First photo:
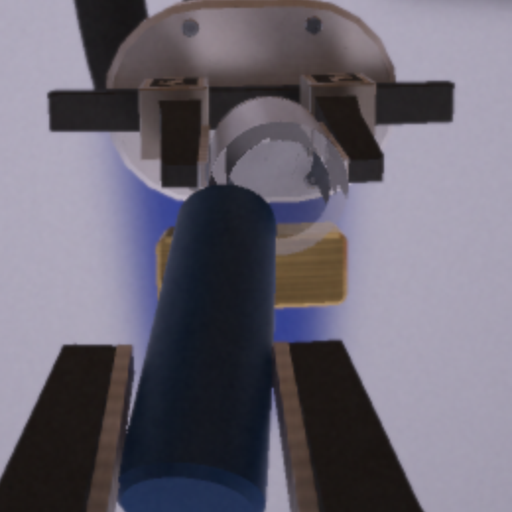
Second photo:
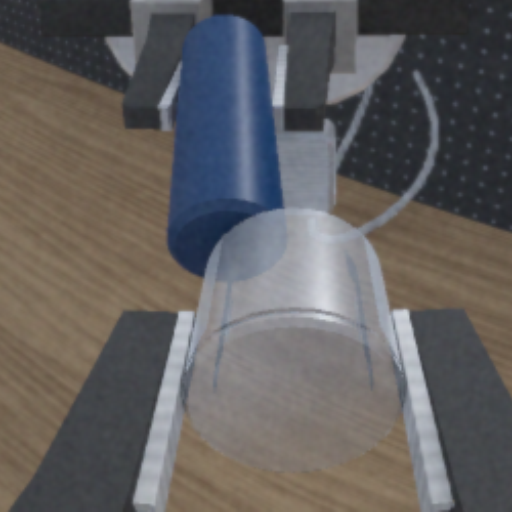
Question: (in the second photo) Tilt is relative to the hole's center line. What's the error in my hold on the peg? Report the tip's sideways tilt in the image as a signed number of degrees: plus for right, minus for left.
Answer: 6°
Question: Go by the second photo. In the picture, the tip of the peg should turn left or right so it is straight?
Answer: left
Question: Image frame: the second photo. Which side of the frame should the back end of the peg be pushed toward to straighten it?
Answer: Right
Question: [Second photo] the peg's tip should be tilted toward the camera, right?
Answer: yes
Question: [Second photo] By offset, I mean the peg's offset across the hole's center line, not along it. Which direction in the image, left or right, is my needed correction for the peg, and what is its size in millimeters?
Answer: Right, 9 mm
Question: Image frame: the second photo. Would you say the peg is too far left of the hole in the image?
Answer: Yes
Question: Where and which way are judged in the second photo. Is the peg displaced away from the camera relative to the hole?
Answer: No
